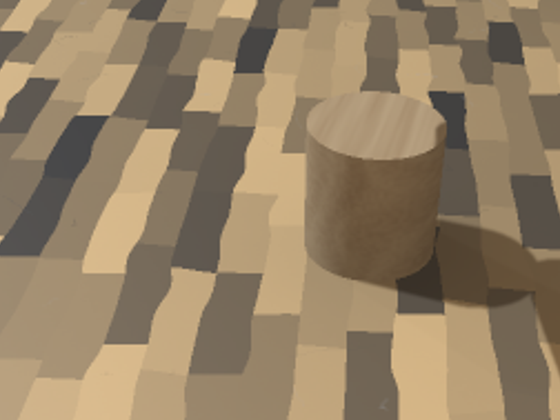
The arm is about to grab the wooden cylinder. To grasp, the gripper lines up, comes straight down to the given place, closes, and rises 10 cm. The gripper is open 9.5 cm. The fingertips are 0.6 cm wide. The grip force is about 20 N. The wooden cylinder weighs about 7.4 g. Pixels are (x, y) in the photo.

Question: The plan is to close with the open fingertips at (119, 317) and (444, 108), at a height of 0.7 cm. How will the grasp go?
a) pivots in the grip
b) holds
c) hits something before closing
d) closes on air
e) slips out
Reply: e
